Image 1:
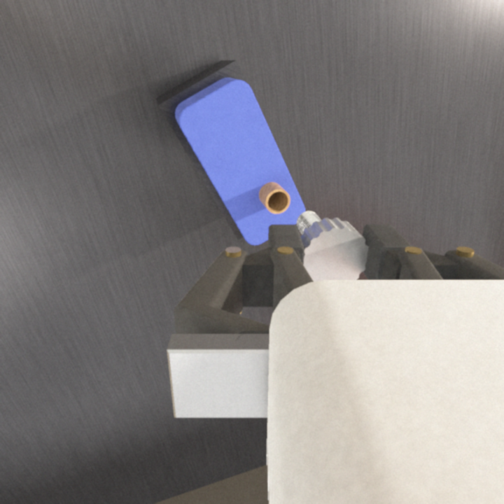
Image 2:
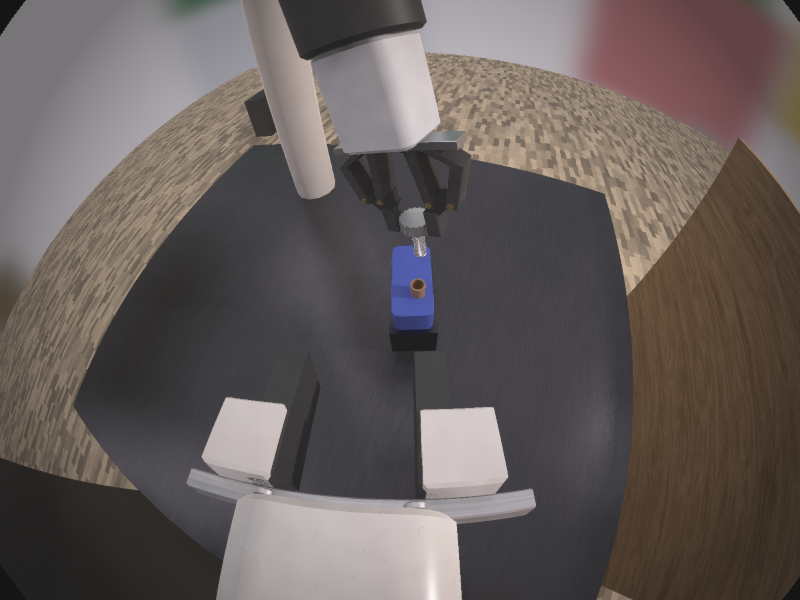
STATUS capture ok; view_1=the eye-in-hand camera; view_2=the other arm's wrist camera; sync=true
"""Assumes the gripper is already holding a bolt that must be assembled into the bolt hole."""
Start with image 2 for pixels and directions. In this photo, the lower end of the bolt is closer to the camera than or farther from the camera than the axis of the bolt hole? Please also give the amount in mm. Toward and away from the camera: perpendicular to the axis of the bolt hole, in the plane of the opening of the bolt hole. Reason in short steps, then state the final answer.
Image 2: tip at (420, 253), bolt hole at (417, 284)
Image 1: tip at (307, 221), bolt hole at (278, 201)
Let g be the gap along the axis, d the offset away from image 2's camera, and s the offset to the right in image 2
s ≈ 2.3 mm
In image 2 it looks 25.3 mm out along the axis: 0.57 g + 0.82 d - 0.01 s = 25.3
In image 1 it looks 14.8 mm out along the axis: 0.44 g - 0.86 d + 0.27 s = 14.8
Solving: g = 39.3 mm, d = 3.6 mm
So: Farther, 3.6 mm

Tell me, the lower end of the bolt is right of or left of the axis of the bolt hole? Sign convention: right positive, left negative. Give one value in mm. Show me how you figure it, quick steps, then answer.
Tip at (420, 253), bolt hole at (417, 284)
Gap along the axis ≈ 39.0 mm
Pushed straight in, it lands at (420, 281)
Its miss has a component of 2.6 px right
Scale that way ≈ 1.1 px/mm
Offset = 2.6 / 1.1 = 2.4 mm
So: 2.4

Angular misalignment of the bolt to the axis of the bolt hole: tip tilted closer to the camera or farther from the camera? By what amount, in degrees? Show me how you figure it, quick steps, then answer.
If it were straight, the bolt would be seen about 41° from end-on
It's seen about 45° from end-on
Its rear end leans 45 - 41 = 4° farther from the camera, so its tip points closer to the camera
So: Closer, 4°
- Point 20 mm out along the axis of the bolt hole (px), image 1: (290, 215)
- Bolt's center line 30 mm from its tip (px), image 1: (329, 250)
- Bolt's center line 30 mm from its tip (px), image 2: (416, 224)
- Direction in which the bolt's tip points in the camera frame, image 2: [0.14, 0.58, 0.80]
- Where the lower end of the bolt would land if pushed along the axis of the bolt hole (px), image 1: (279, 193)
